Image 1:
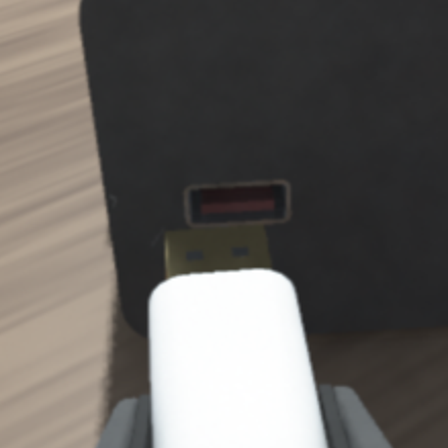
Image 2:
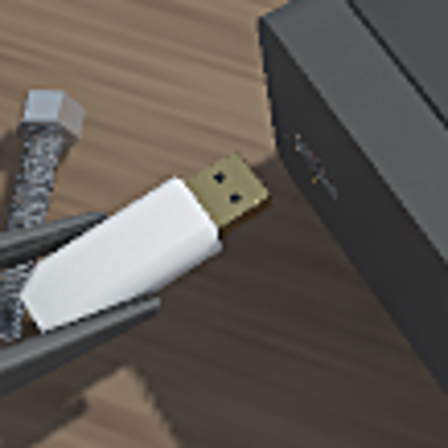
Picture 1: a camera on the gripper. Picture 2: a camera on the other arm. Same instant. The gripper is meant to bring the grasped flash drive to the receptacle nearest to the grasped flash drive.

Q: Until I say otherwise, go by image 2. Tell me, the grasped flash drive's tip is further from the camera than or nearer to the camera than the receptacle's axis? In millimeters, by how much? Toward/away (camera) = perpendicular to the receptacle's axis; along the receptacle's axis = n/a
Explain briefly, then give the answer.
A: Image 2: tip at (255, 177), receptacle at (314, 165)
Image 1: tip at (215, 242), receptacle at (237, 204)
Let g be the gap along the axis, d the offset away from image 2's camera, and s the offset downward in image 2
s ≈ -3.4 mm
In image 2 it looks 10.7 mm out along the axis: 0.98 g + 0.22 d = 10.7
In image 1 it looks 4.3 mm out along the axis: 0.51 g + 0.75 d + 0.43 s = 4.3
Solving: g = 10.8 mm, d = 0.3 mm
=> further, 0.3 mm

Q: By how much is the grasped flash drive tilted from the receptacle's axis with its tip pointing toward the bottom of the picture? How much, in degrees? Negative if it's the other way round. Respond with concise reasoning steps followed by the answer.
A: Tip at (255, 177)
30 mm back along its center line: (117, 264)
If it were straight, that would be at (113, 256)
The difference has a component of 8.5 px toward the bottom of the picture
At about 5.51 px/mm, that's 8.5 / 5.51 = 1.5 mm
Its tail end leans asin(1.5 / 30) = 3° that way, so its tip points toward the top of the picture
=> -3

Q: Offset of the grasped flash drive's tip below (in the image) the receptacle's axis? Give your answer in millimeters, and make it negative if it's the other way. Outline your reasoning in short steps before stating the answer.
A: Tip at (255, 177), receptacle at (314, 165)
Gap along the axis ≈ 10.9 mm
Pushed straight in, it lands at (305, 149)
Its miss has a component of 18.1 px toward the top of the picture
Scale that way ≈ 5.35 px/mm
Offset = 18.1 / 5.35 = 3.4 mm
=> -3.4

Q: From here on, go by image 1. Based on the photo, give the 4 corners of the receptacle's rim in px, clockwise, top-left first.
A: (187, 189), (286, 183), (286, 218), (190, 224)

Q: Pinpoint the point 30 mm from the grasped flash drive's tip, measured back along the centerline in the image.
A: (235, 414)

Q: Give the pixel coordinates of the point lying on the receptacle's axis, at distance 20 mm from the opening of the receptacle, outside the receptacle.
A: (244, 293)

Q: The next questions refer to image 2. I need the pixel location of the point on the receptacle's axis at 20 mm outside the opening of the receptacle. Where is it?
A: (221, 217)

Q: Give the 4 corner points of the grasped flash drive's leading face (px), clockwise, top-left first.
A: (236, 149), (271, 194), (274, 206), (239, 161)

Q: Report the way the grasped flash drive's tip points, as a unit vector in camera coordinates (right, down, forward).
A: [0.80, -0.53, 0.28]

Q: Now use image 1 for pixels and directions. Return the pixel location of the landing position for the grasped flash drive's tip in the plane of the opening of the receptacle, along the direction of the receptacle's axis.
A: (213, 196)

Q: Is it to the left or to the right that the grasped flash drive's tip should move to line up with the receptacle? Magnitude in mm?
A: right, 3.1 mm

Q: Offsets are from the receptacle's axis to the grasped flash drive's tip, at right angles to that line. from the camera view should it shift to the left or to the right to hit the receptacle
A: to the right
